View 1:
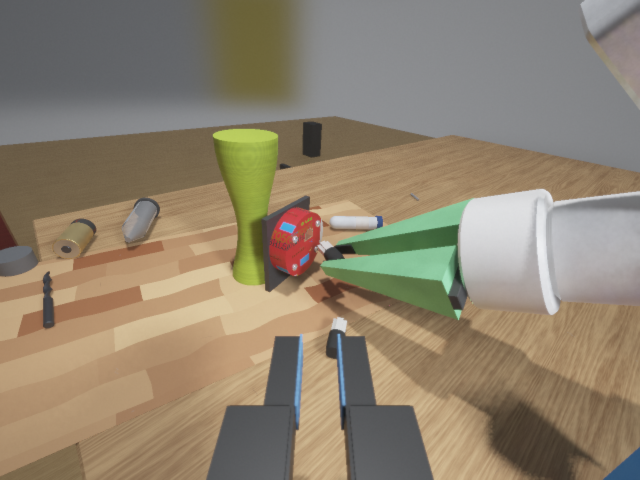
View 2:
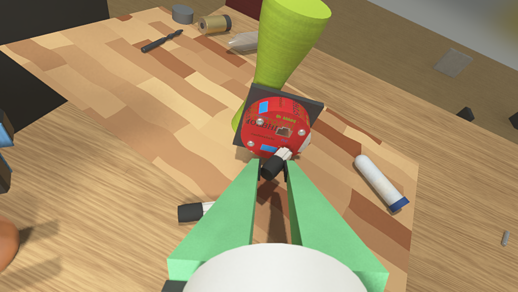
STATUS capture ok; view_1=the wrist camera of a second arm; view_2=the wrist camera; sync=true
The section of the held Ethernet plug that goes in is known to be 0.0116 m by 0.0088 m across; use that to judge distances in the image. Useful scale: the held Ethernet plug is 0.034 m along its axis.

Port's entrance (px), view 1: [308, 234]
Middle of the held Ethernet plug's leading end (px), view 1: [322, 245]
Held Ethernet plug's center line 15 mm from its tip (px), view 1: [330, 253]
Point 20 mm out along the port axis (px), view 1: [326, 240]
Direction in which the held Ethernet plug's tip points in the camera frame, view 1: [-0.45, -0.47, 0.76]
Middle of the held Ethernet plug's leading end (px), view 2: [286, 152]
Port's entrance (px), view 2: [283, 132]
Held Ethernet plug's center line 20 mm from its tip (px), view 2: [274, 164]
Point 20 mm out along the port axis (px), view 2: [283, 149]
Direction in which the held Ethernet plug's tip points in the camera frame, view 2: [0.56, -0.52, 0.65]
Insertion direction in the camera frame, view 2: [0.06, -0.75, 0.66]
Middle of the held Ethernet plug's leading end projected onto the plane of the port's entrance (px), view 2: [285, 141]
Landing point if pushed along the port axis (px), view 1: [311, 241]
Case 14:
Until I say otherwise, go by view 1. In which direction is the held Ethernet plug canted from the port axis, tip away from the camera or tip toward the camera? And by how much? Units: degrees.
Away, 27°
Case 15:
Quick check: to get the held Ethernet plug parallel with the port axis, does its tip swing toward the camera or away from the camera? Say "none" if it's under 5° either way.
Toward
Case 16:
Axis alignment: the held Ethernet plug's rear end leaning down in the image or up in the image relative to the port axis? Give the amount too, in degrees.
Down, 17°
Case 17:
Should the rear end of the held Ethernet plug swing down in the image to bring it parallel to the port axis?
No
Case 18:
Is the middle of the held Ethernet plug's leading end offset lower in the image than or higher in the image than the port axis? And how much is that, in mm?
Lower, 5.5 mm
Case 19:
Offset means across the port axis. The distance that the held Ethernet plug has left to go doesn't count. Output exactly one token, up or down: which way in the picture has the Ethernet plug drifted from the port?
down
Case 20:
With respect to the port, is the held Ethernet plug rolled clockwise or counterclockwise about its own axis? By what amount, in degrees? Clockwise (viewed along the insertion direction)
Counterclockwise, 16°
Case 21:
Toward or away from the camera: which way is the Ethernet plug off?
Away from the camera
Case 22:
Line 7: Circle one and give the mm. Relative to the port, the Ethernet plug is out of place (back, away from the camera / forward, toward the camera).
Back, away from the camera, 11.5 mm
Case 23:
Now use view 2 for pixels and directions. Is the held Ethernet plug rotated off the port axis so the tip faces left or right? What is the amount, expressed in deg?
Right, 29°
